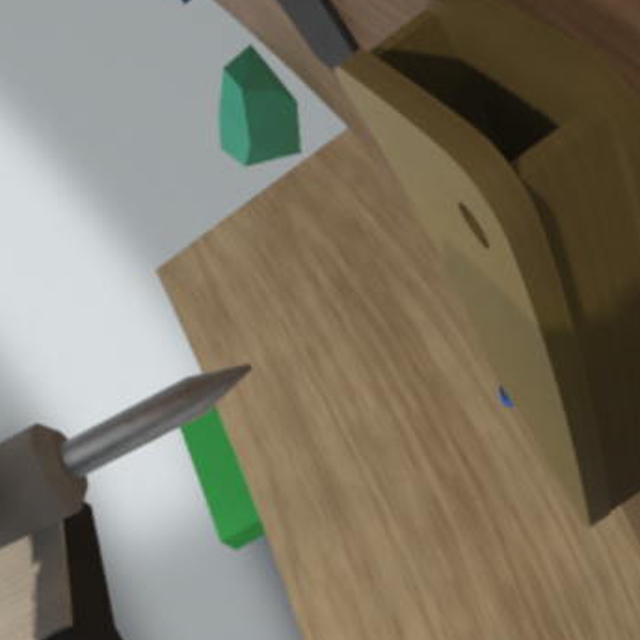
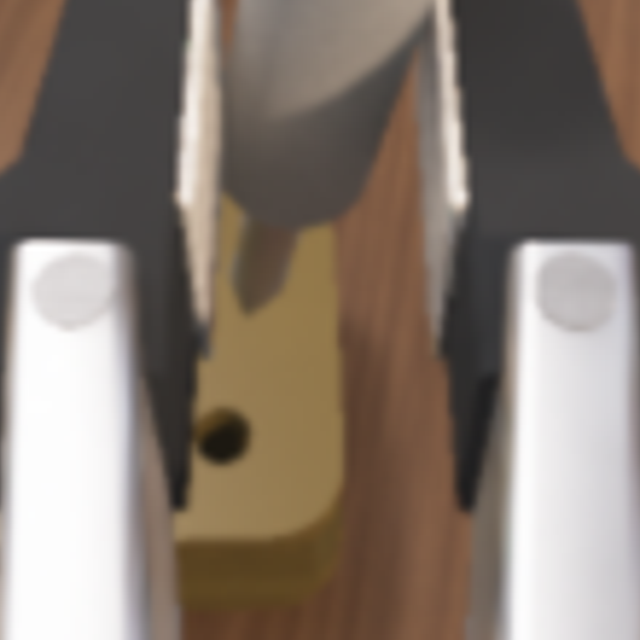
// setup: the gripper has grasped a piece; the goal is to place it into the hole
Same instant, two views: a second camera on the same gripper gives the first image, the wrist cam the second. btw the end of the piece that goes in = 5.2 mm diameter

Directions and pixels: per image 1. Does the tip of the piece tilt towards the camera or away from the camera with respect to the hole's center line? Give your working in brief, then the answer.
Tip at [250, 366]
30 mm back along its center line: [49, 471]
If it were straight, that would be at [69, 482]
The difference has a component of 14.3 px towards the camera
At about 3.31 px/mm, that's 14.3 / 3.31 = 4.3 mm
Its tail end leans asin(4.3 / 30) = 8° that way, so its tip points away from the camera
So: away
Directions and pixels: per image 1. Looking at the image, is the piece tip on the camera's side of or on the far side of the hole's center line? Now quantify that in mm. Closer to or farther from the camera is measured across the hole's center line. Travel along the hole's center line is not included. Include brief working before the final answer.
Image 1: tip at [250, 366], hole at [473, 225]
Image 2: tip at [246, 314], hole at [222, 436]
Let g be the gap along the axis, d the offset away from image 1's camera, and s the offset downward in image 1
s ≈ -1.1 mm
In image 1 it looks 32.7 mm out along the axis: 0.98 g + 0.19 d = 32.7
In image 2 it looks 10.6 mm out along the axis: 0.41 g + 0.75 d - 0.52 s = 10.6
Solving: g = 34.4 mm, d = -5.4 mm
So: camera's side, 5.4 mm
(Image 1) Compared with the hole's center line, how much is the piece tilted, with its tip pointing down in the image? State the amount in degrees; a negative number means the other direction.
5
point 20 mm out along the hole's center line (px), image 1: [350, 310]
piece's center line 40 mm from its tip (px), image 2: [312, 77]
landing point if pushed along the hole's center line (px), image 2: [259, 460]
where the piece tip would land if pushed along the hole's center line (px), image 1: [475, 213]
